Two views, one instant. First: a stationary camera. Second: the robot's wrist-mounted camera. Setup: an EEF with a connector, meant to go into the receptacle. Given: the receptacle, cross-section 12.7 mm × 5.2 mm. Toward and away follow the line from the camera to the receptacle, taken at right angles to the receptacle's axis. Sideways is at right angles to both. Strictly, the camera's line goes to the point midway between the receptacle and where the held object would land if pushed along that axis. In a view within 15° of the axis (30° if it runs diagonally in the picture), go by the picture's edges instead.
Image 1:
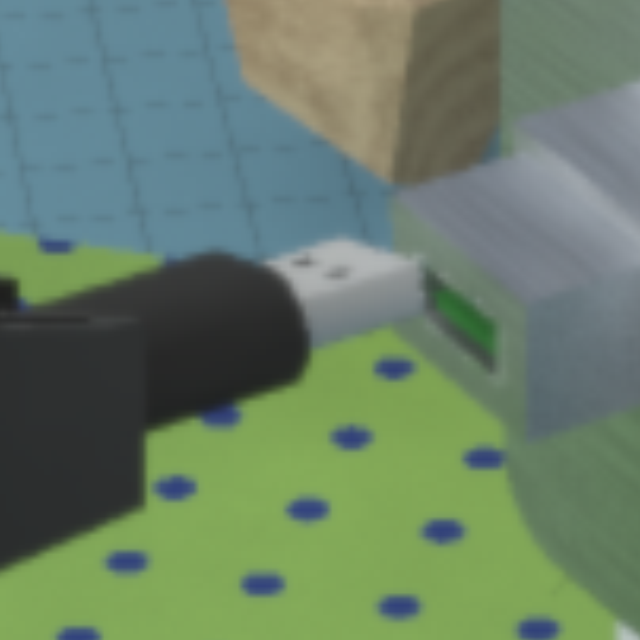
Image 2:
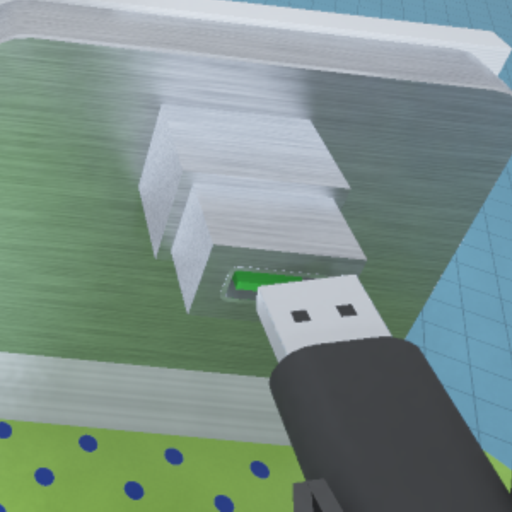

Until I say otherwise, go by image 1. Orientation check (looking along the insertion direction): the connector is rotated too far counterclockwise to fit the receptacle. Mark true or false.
True
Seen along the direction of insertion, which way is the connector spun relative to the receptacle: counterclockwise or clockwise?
It's spun counterclockwise.
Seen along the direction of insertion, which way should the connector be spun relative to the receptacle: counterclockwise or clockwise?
It should be spun clockwise.
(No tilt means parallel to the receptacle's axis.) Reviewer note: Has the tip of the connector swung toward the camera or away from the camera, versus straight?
The tip has swung 2.3° away from the camera.
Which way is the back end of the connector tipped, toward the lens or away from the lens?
Toward the lens
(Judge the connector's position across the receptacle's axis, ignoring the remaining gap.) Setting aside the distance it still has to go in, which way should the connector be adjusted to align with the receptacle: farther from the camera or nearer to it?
Farther
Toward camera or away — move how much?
3.5 mm away from the camera.
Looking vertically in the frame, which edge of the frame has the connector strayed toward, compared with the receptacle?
The top edge
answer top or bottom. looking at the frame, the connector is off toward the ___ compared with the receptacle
top
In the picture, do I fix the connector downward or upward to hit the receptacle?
Fix it downward in the picture.
